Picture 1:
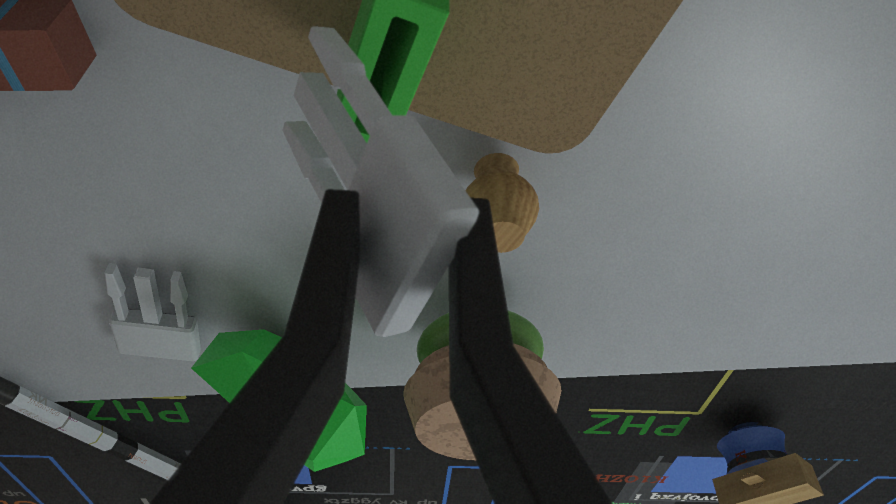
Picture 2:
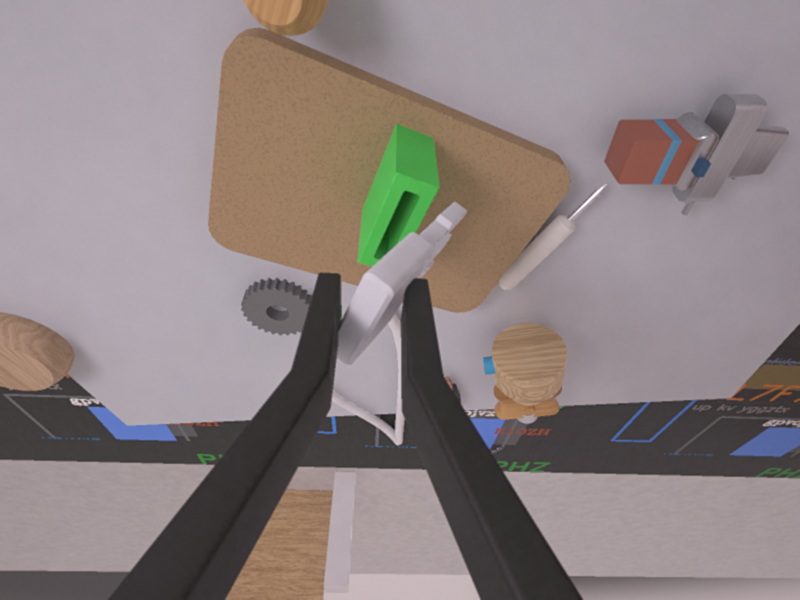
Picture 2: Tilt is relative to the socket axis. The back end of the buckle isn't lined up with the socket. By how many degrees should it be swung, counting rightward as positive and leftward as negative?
+27°
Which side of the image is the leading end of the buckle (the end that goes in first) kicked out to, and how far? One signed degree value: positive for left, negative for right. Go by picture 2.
-27°
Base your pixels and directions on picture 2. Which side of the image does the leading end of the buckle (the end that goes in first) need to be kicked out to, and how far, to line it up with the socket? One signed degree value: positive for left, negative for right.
27°
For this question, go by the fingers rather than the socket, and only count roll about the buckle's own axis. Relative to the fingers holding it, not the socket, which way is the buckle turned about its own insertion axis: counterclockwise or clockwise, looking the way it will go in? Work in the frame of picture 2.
Clockwise
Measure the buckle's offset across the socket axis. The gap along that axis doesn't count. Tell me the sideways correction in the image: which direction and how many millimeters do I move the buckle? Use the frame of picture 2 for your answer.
Left, 15 mm
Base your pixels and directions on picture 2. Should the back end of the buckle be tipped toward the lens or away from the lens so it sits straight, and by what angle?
Away from the lens, 12°
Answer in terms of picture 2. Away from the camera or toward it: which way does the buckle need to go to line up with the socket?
toward
